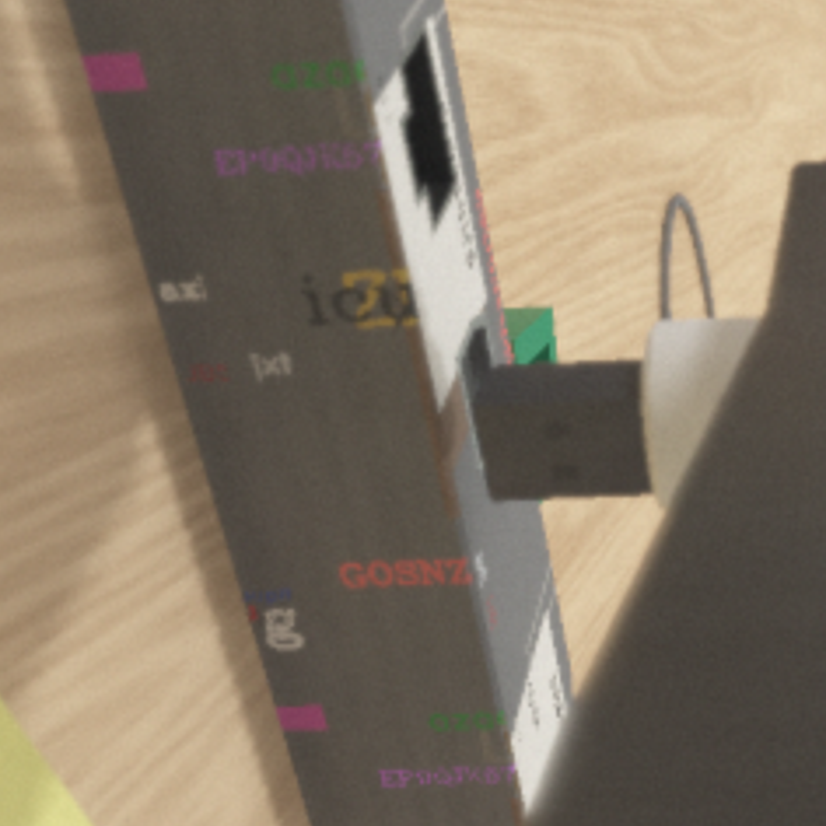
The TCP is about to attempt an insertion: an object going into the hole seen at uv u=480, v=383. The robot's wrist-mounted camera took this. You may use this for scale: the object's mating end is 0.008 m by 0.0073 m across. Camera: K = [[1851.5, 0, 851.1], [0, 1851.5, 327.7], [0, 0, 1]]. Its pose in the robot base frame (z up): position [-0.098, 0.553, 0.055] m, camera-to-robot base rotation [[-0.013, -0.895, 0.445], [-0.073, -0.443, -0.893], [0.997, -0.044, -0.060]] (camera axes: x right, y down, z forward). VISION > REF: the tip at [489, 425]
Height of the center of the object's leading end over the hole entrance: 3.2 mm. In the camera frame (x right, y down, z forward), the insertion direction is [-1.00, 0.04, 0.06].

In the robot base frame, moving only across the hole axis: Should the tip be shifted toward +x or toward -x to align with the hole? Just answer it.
+x

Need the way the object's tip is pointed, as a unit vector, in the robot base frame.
[0.00, 0.00, -1.00]

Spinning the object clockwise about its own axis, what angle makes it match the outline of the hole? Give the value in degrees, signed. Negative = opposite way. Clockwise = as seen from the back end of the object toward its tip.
0

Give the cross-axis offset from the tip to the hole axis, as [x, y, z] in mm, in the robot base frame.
[7.0, -7.8, 0.0]

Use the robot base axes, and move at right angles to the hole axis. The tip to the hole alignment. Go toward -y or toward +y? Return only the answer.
-y

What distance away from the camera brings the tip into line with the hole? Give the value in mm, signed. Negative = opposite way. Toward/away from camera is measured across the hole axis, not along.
10.0

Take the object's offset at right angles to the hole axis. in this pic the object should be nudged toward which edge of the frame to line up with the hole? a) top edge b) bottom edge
a

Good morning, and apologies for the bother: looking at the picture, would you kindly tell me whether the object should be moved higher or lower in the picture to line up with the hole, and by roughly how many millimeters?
Higher, by 3.1 mm
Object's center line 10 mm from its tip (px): [629, 419]
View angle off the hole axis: 75°
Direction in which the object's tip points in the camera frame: [-1.00, 0.04, 0.06]
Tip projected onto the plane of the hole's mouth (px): [445, 427]
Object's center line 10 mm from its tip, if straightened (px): [629, 419]
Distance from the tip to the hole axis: 10.5 mm
